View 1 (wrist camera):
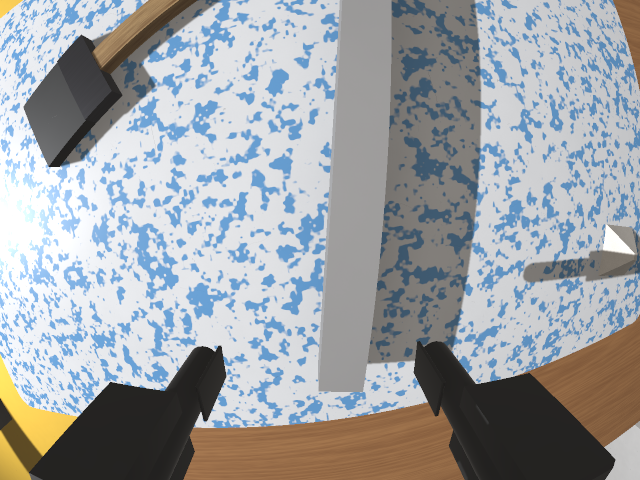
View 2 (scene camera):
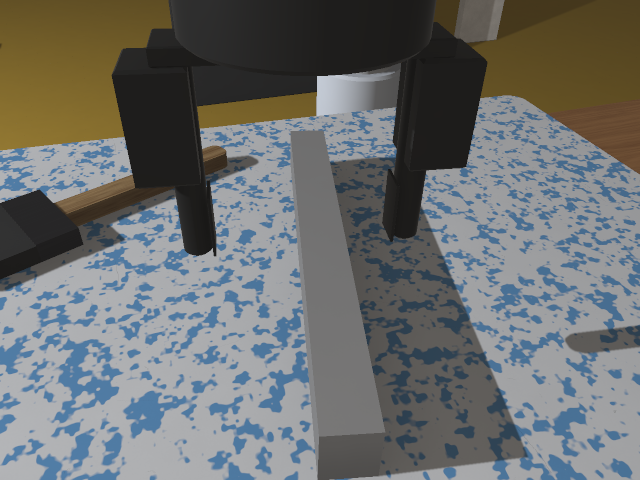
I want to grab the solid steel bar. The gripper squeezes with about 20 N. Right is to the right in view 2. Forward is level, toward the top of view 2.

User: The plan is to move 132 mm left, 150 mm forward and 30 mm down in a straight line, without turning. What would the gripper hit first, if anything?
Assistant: Nothing
